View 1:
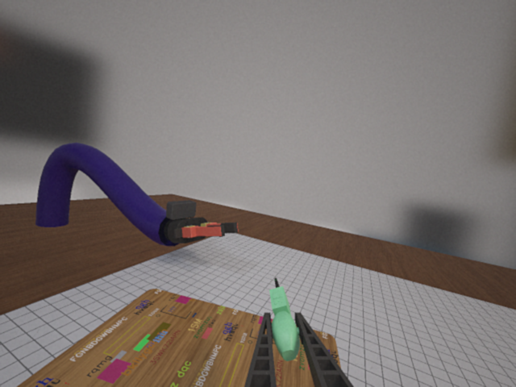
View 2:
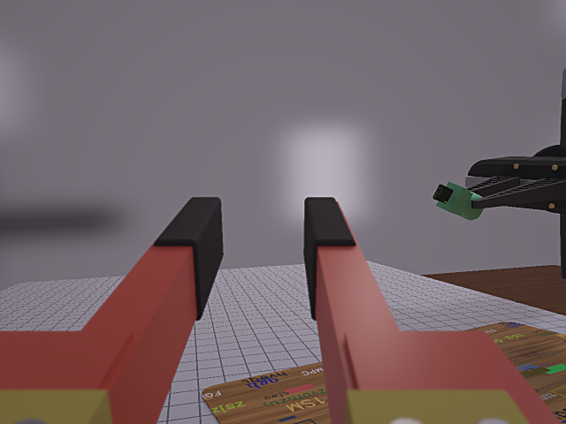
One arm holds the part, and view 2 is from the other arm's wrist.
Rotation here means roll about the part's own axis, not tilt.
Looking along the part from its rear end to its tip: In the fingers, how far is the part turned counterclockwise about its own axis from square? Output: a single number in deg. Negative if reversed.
17

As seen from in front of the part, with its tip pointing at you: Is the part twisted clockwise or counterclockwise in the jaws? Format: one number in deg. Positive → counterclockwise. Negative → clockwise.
-17
